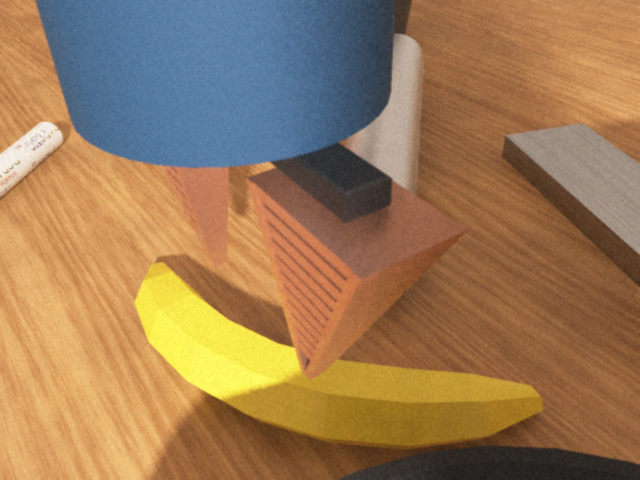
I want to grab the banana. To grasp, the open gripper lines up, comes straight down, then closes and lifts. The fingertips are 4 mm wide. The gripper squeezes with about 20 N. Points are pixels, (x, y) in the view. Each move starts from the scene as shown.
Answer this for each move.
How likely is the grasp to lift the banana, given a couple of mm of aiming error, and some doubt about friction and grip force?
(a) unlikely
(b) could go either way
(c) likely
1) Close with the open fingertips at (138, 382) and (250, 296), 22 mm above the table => b
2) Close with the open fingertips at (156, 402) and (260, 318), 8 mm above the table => c
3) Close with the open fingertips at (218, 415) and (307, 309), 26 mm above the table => a
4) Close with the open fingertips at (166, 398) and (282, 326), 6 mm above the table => c
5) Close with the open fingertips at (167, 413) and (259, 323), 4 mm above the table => c
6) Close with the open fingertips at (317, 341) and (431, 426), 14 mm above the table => a
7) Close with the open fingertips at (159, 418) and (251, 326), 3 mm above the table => c
